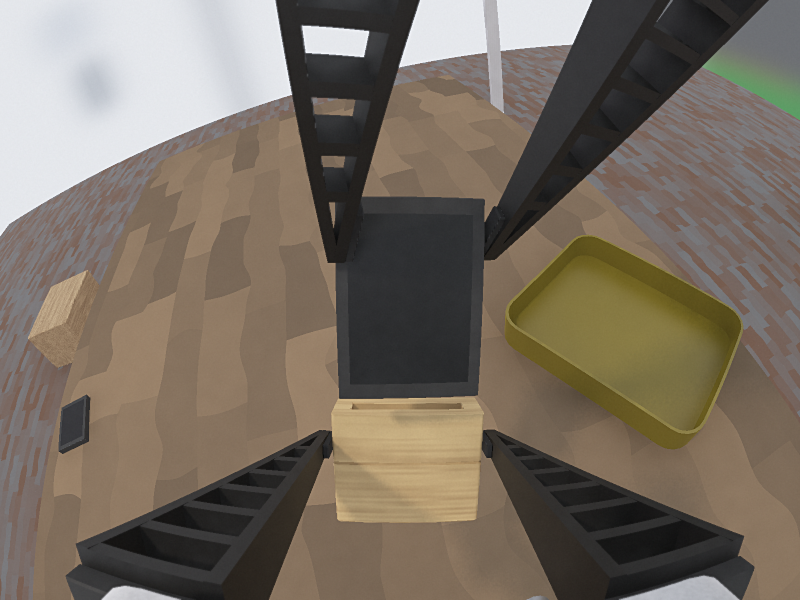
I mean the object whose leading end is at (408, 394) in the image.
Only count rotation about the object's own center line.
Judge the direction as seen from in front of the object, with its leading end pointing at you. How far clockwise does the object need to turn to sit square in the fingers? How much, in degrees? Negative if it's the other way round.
+15

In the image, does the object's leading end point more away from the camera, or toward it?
Away
